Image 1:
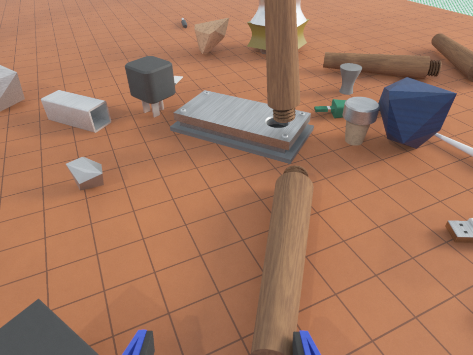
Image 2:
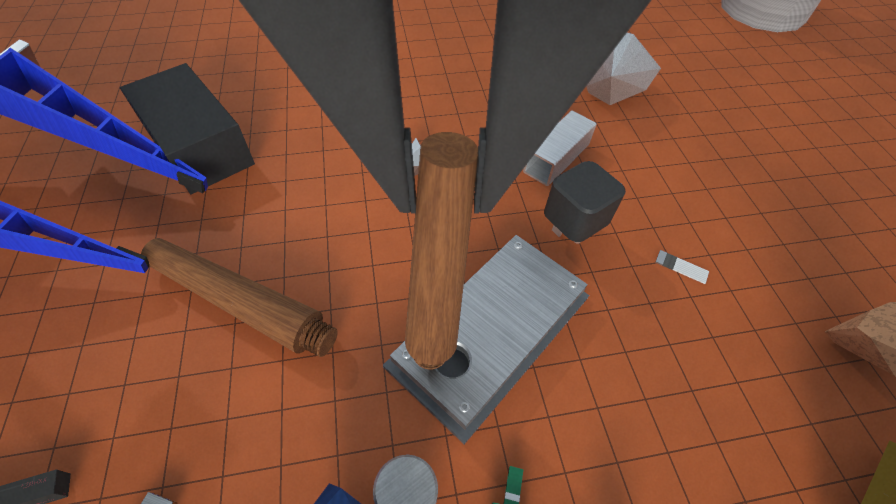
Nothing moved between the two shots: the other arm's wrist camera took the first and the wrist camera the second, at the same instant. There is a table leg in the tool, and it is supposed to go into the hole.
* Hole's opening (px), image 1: [277, 121]
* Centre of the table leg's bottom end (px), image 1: [284, 117]
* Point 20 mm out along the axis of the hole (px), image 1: [279, 96]
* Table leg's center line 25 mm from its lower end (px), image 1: [283, 84]
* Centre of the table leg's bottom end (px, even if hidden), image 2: [429, 354]
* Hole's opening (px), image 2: [452, 359]
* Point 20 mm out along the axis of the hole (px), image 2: [454, 341]
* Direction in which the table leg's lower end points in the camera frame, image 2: [-0.07, 0.65, 0.76]
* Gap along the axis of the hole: 8.5 mm
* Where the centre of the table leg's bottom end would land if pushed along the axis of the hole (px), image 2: [429, 361]
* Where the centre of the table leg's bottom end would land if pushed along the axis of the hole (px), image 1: [283, 128]

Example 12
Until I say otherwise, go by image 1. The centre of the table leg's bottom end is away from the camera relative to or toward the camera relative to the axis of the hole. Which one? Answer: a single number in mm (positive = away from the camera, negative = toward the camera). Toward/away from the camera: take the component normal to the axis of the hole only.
-9.2

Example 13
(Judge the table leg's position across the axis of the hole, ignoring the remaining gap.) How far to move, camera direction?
9.2 mm away from the camera.

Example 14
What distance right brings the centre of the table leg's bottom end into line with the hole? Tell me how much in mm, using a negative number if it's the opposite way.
-4.8

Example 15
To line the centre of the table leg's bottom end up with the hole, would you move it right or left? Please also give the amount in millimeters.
4.8 mm left

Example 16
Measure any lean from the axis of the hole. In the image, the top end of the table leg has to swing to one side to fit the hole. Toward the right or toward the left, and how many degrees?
Toward the right, 6.1°

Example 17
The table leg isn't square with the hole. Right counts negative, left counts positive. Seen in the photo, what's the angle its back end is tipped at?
6.1°

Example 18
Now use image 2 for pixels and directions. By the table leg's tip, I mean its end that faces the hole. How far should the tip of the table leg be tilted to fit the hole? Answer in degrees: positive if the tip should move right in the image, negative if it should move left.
+2.2°

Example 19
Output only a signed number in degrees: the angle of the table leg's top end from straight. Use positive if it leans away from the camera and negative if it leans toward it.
5.7

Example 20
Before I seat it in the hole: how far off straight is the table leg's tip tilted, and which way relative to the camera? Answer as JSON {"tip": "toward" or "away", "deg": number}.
{"tip": "toward", "deg": 5.7}
